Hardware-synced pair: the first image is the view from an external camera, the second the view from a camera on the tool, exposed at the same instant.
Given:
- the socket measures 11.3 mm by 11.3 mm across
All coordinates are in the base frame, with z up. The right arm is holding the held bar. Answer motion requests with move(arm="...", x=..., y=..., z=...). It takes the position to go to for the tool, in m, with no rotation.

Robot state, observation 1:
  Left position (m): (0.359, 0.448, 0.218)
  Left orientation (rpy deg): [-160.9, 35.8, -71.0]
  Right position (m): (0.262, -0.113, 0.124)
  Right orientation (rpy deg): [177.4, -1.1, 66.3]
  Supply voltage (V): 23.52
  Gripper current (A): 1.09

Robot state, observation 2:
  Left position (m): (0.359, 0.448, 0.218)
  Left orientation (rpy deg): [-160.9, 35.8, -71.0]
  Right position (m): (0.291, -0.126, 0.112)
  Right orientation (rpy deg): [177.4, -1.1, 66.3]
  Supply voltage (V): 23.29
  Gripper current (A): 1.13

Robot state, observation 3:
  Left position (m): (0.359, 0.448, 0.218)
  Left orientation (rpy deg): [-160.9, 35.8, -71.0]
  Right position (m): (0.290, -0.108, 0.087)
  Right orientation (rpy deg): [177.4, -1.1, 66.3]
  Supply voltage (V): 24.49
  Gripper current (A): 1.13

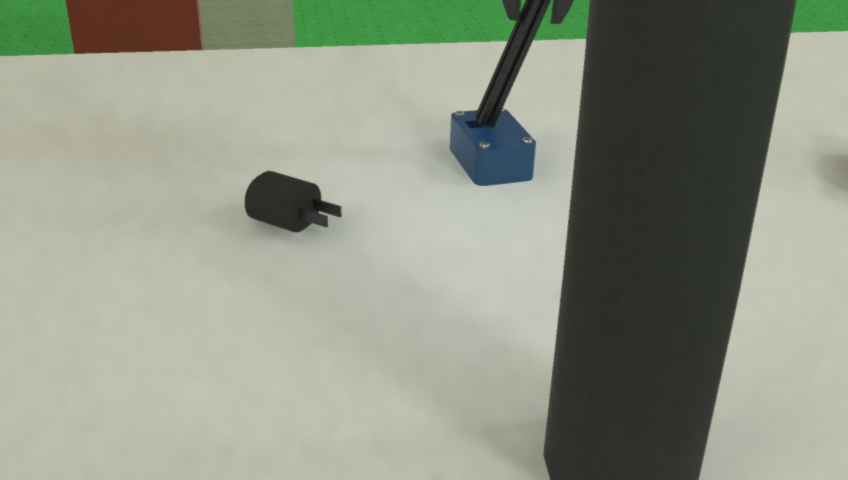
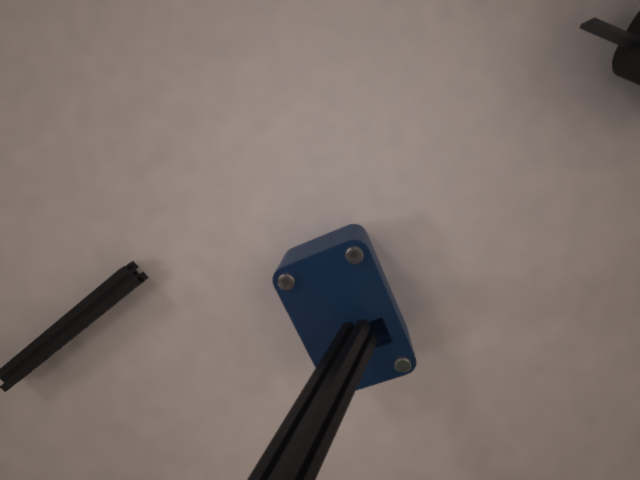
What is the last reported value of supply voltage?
24.49 V
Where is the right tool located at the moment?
(0.290, -0.108, 0.087)
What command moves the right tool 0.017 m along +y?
move(arm="right", x=0.290, y=-0.091, z=0.087)
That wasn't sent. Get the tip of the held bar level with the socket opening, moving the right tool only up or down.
move(arm="right", x=0.290, y=-0.108, z=0.085)
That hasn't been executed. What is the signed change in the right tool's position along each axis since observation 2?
(-0.001, 0.018, -0.025)
